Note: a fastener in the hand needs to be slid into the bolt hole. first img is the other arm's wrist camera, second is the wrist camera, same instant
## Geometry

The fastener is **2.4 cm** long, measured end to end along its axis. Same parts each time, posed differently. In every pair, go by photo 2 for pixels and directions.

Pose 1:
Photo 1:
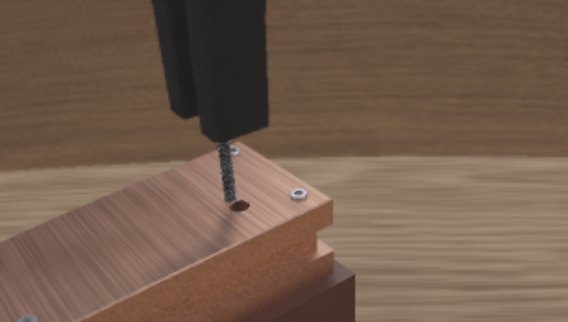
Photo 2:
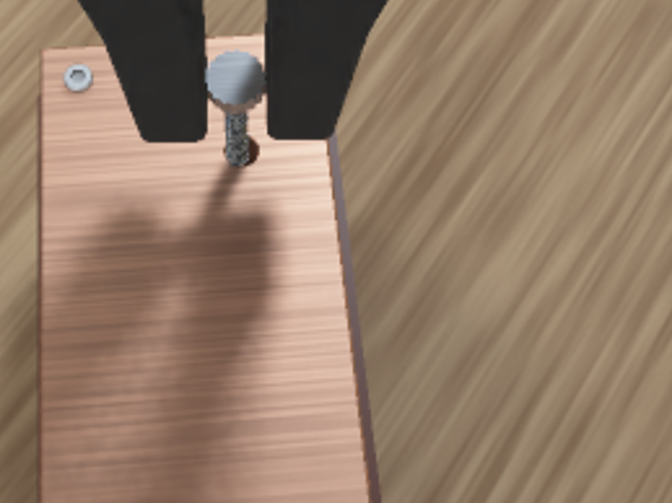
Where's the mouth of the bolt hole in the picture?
(241, 150)
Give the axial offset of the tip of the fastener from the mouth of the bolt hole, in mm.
2 mm

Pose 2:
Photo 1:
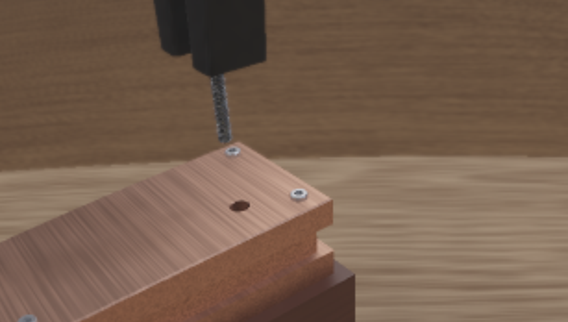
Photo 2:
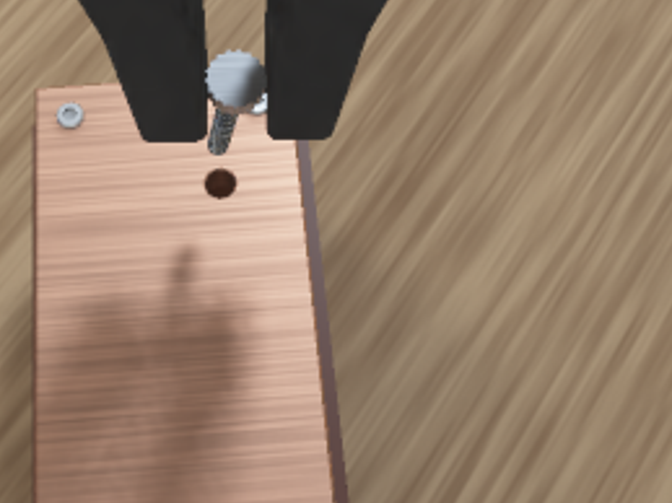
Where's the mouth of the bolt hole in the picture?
(220, 183)
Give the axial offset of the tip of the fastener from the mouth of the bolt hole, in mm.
18 mm

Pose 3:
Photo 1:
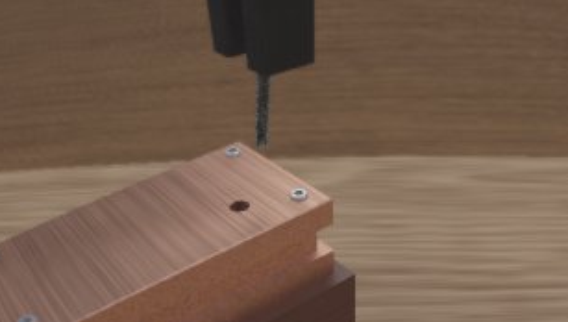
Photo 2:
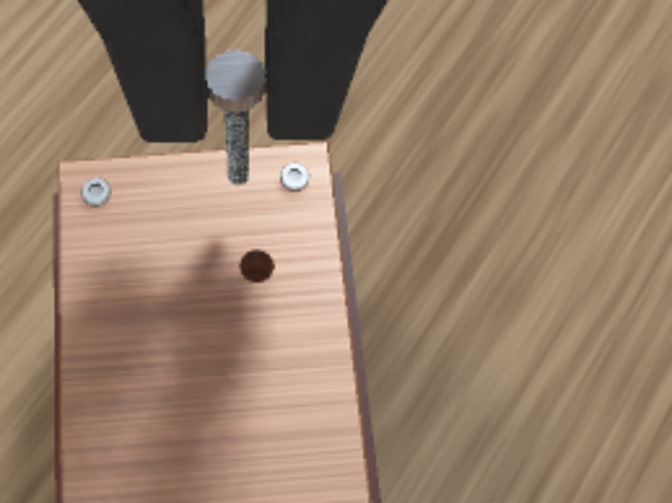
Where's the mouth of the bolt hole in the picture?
(256, 265)
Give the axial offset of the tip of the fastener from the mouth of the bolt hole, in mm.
12 mm

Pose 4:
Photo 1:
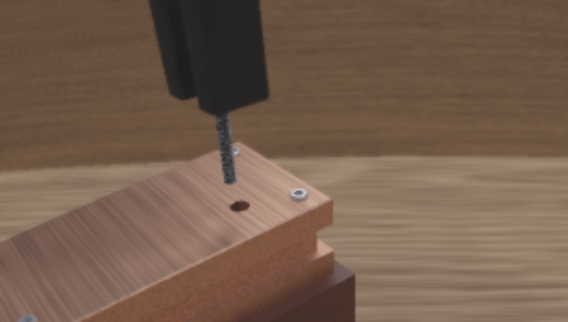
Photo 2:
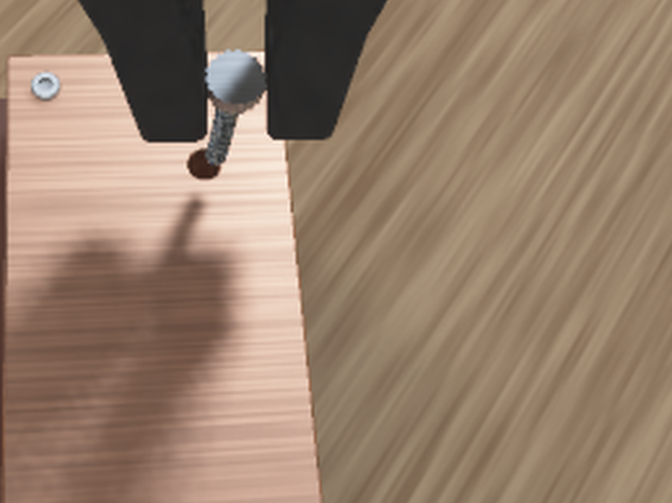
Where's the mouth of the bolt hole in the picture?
(204, 164)
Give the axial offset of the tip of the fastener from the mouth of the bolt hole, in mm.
8 mm

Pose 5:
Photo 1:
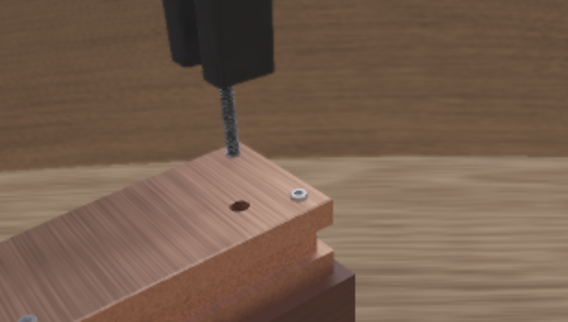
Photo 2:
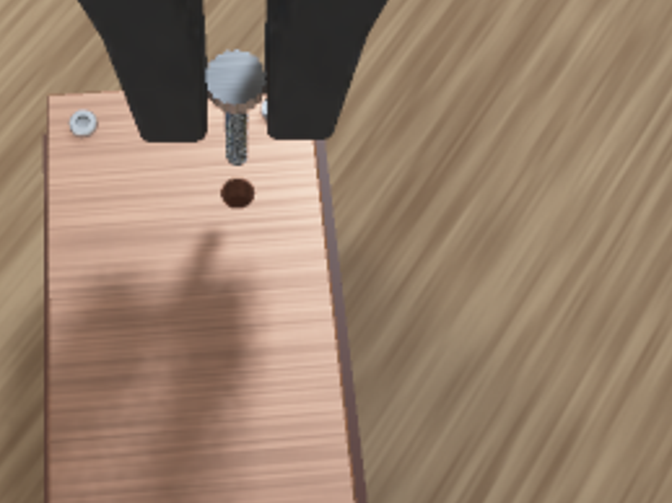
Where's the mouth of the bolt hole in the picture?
(237, 193)
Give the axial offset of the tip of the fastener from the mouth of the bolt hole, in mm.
13 mm
